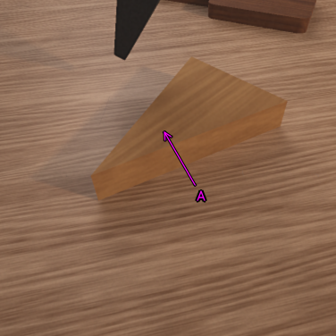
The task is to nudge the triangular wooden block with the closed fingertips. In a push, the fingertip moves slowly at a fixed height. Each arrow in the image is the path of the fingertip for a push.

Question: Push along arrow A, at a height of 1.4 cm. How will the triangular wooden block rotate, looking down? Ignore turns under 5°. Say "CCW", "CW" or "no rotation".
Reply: CW
